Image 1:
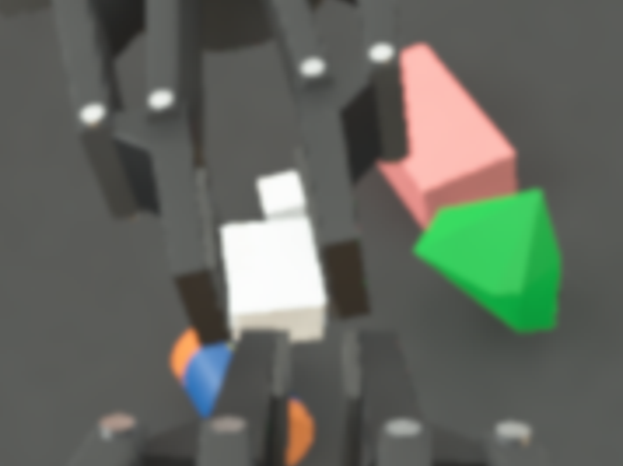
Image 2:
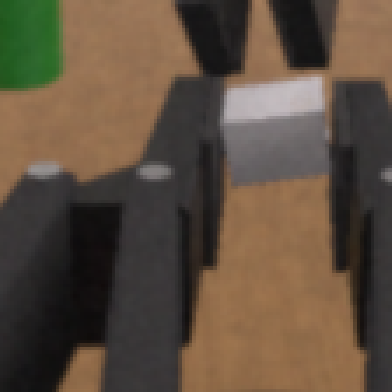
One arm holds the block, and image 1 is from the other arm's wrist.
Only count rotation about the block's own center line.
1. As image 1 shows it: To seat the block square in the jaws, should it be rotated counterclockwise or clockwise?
Counterclockwise

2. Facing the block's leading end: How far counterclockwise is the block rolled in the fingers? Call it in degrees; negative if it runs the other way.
-9

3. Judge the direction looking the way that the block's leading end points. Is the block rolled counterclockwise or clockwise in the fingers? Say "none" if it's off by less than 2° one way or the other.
Counterclockwise
